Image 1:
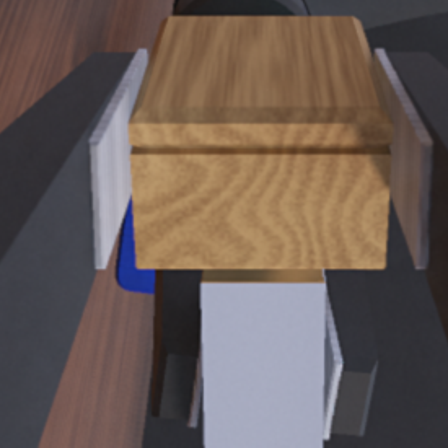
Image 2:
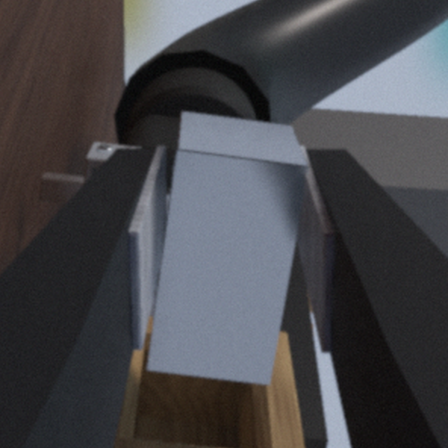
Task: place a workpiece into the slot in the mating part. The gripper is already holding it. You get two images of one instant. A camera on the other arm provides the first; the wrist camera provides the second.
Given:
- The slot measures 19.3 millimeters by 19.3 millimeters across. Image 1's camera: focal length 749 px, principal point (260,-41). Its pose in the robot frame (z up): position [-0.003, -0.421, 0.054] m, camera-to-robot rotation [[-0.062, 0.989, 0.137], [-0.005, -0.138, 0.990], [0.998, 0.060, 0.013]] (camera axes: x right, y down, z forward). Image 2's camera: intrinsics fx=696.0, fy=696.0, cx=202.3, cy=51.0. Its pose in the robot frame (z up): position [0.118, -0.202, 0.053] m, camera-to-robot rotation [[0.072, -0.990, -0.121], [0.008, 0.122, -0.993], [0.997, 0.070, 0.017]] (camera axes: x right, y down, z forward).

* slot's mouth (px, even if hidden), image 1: (260,195)
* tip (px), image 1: (263,245)
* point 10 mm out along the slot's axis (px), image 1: (260,248)
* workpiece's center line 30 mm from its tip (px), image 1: (263,404)
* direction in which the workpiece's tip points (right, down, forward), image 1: [0.00, -0.98, -0.22]
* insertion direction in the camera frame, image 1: [0.00, -0.95, -0.31]
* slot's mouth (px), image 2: (197,387)
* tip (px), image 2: (207,340)
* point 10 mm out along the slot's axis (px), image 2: (206,337)
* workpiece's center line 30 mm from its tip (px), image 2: (235,166)
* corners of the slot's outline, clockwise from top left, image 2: (145,340), (252,353), (259,442), (133,427)
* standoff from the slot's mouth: 9.3 mm
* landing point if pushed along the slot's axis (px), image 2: (200,387)
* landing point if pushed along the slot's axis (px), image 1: (263,195)
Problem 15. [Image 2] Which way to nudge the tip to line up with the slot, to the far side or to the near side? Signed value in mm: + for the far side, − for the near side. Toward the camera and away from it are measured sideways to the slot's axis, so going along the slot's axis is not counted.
-0.1
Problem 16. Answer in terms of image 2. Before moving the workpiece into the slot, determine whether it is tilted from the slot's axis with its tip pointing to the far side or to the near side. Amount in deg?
near side, 5°
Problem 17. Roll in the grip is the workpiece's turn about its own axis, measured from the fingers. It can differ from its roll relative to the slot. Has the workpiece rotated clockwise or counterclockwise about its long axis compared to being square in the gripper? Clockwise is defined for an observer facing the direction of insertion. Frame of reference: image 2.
counterclockwise
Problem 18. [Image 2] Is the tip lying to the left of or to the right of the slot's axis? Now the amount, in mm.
right, 0.4 mm
